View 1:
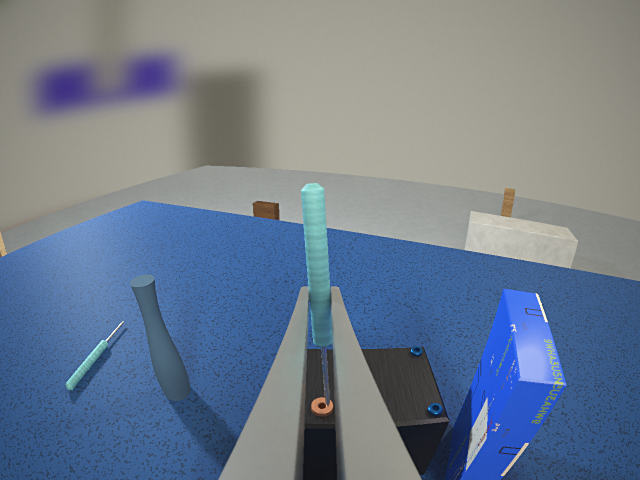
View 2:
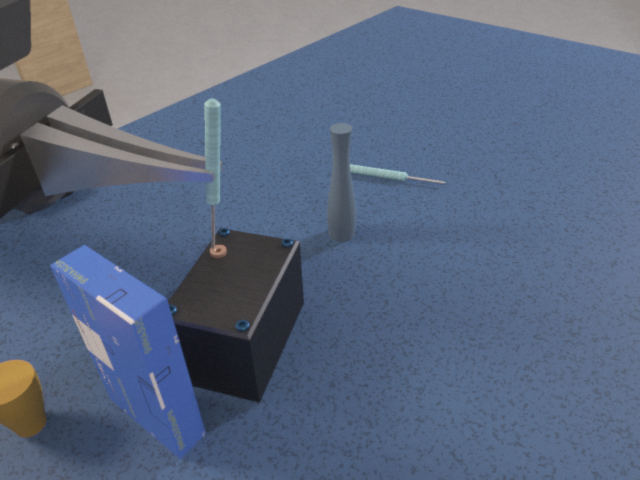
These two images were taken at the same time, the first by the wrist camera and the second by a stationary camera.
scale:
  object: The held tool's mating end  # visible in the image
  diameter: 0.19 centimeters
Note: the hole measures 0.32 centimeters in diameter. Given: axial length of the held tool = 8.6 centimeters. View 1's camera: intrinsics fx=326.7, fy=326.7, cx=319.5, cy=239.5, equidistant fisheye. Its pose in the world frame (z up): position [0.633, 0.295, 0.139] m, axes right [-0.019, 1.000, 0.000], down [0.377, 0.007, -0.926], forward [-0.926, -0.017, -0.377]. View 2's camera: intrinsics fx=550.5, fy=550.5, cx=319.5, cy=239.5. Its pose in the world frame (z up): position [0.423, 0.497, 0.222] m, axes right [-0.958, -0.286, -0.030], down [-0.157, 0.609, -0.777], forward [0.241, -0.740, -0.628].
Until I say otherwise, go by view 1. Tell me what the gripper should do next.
Swing the held tool's rear end 4° to the right and 7° toward the viewer, pivoting on its leading end. Shift the held tool 2.3 mm to the left and 1.7 mm away from the viewer. Then guide it straight in.
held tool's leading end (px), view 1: (327, 407)
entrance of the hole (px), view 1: (322, 405)
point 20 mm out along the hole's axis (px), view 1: (322, 371)
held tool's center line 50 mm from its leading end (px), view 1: (319, 295)
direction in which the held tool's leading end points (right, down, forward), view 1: [0.06, 0.97, 0.25]
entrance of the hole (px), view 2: (218, 249)
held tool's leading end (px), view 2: (213, 250)
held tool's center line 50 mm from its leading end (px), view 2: (212, 170)
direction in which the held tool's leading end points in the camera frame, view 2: [-0.11, 0.79, 0.60]
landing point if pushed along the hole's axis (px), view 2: (213, 252)
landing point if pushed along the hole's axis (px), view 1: (327, 408)
